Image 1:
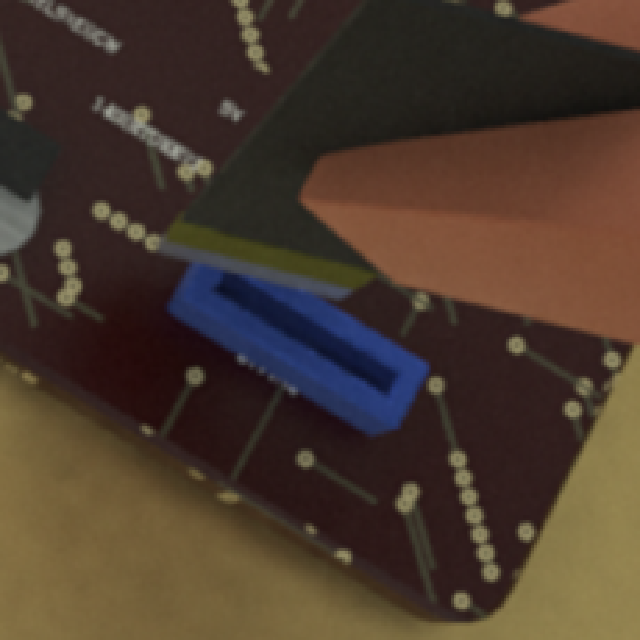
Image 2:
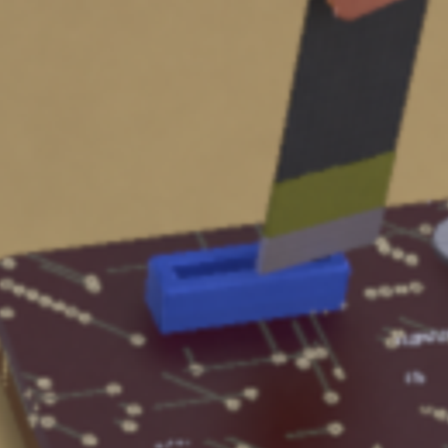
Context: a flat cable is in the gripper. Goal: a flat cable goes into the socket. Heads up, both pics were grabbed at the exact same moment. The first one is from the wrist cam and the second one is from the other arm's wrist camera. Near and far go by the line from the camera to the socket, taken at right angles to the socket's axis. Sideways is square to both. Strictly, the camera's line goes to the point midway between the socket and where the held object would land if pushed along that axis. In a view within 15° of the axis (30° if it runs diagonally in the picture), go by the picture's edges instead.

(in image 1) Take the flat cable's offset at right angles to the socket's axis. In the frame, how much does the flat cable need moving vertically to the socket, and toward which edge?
5.9 mm, toward the bottom edge

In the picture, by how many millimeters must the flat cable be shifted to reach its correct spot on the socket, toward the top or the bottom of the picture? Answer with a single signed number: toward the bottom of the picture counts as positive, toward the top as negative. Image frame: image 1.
+5.9 mm

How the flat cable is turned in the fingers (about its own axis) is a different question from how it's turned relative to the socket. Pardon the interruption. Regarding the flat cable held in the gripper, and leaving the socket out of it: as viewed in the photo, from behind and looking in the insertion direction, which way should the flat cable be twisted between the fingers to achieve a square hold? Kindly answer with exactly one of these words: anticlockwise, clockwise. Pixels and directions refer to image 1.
clockwise

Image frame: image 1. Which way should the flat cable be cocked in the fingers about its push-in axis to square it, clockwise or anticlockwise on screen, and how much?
clockwise, 16°

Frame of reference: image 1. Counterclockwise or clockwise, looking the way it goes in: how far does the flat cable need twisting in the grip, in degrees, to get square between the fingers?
clockwise, 16 degrees

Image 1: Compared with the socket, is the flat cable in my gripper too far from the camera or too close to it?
It's too close to the camera.

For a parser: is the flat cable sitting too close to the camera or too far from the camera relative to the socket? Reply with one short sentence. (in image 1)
It is too close to the camera.

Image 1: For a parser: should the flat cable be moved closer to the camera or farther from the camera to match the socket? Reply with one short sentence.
It should be moved farther from the camera.

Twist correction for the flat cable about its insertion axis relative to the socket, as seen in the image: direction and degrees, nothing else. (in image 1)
clockwise 16°

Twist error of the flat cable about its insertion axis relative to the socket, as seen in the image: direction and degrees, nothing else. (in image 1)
counterclockwise 16°

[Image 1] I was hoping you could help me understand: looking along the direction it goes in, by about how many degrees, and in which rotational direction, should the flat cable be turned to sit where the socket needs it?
16° clockwise

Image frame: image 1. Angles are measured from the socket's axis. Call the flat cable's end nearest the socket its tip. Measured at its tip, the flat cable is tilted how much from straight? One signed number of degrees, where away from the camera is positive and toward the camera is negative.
+5°

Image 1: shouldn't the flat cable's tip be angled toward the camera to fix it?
yes

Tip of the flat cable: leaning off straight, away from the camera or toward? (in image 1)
Away
